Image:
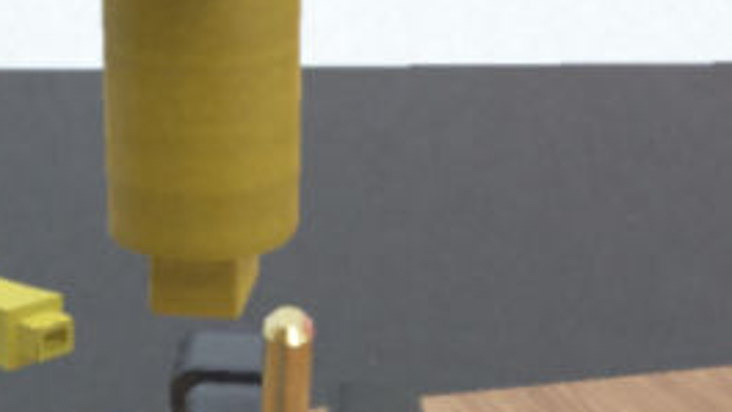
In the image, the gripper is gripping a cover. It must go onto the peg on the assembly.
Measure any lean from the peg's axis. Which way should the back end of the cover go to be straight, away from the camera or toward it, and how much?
Away from the camera, 4 degrees.

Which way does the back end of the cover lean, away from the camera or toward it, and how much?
Toward the camera, 4 degrees.

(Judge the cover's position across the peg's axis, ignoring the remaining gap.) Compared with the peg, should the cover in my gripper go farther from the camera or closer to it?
It should go farther from the camera.

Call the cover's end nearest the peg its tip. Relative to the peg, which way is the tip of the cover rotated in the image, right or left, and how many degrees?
Right, 2 degrees

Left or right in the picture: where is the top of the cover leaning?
Left

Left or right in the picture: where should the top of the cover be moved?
Right

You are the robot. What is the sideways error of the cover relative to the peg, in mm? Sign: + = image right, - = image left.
-11 mm

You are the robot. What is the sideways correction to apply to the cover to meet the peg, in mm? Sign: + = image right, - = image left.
+11 mm

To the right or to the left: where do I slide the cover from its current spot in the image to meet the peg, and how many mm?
To the right, 11 mm

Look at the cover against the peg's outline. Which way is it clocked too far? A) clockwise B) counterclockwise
A

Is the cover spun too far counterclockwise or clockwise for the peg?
Clockwise
